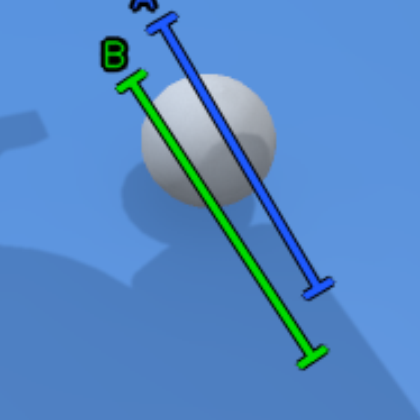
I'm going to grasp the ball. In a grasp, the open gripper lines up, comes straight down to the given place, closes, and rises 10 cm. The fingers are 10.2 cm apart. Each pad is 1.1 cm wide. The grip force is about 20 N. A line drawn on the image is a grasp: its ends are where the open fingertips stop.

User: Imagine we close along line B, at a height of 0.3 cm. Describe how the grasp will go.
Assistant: It's held firmly, and lifts cleanly.
